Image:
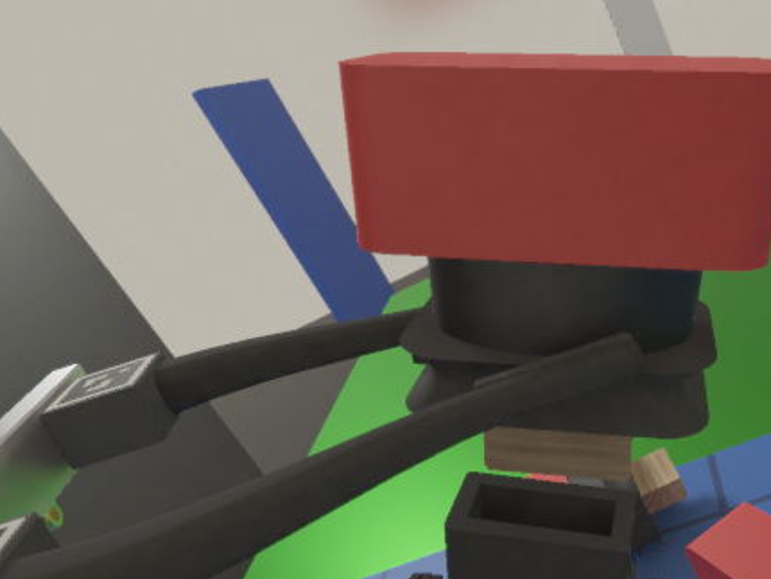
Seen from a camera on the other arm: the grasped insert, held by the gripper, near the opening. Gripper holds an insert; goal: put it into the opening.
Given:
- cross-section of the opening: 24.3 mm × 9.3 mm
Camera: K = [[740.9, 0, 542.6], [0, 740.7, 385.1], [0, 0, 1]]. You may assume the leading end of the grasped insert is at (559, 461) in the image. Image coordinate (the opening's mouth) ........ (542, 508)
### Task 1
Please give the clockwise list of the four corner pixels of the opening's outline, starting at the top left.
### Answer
(480, 483), (616, 500), (611, 536), (466, 517)
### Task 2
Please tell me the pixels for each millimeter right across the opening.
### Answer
5.9
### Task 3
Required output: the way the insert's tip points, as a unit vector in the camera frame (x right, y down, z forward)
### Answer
[-0.01, 0.89, 0.46]
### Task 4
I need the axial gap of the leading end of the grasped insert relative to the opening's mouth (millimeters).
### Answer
7
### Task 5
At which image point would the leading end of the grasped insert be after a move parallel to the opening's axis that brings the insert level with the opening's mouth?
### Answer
(558, 493)
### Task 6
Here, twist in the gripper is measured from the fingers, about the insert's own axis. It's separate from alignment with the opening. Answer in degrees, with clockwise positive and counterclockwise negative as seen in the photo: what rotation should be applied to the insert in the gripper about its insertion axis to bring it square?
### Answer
-19°
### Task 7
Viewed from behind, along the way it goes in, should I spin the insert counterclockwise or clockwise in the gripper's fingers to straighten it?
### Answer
counterclockwise
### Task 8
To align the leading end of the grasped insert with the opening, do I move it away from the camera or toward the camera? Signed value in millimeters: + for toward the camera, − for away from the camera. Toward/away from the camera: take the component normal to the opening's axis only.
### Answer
4
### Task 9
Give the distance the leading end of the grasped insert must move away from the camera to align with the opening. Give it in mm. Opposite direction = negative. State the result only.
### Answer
-4
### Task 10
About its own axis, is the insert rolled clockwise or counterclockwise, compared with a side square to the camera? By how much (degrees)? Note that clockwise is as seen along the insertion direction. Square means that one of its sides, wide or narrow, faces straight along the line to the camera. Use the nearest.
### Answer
6 degrees clockwise
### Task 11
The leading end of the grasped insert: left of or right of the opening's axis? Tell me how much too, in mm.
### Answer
3 mm right
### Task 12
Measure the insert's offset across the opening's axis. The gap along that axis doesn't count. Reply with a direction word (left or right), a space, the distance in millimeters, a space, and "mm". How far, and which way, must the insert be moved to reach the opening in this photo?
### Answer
left 3 mm
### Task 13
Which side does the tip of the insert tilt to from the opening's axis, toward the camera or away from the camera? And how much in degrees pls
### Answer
3 degrees toward
